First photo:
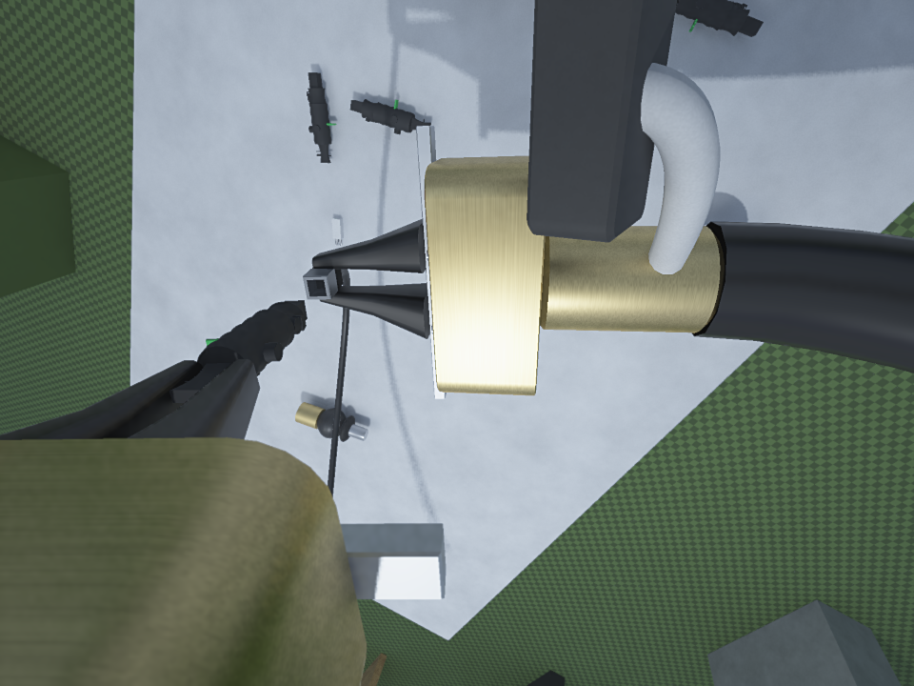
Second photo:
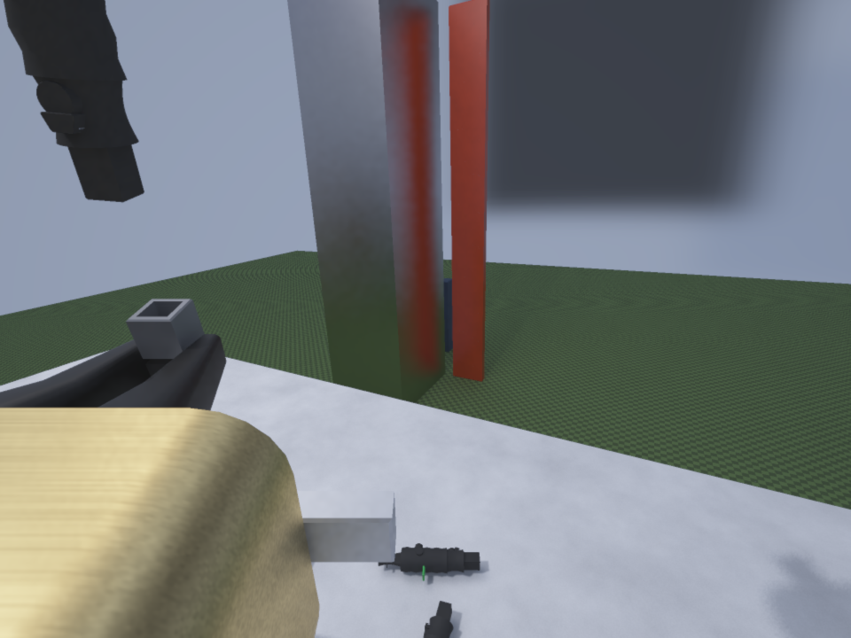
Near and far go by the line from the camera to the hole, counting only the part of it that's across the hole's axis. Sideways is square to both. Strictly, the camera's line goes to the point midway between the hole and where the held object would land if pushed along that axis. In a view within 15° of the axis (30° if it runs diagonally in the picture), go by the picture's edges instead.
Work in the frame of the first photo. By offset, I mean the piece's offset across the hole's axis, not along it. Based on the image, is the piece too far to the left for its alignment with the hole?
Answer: No
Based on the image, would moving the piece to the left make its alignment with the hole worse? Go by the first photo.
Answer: No
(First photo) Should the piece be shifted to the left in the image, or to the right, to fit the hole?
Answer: It should be shifted to the left.
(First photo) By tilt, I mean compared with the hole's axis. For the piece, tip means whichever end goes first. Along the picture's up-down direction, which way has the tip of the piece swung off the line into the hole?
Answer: Downward
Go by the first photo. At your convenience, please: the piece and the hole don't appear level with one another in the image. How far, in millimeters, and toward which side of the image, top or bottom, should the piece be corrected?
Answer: Toward the bottom, 2 mm
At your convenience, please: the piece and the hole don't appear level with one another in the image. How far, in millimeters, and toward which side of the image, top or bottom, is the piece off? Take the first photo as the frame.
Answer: Toward the top, 2 mm
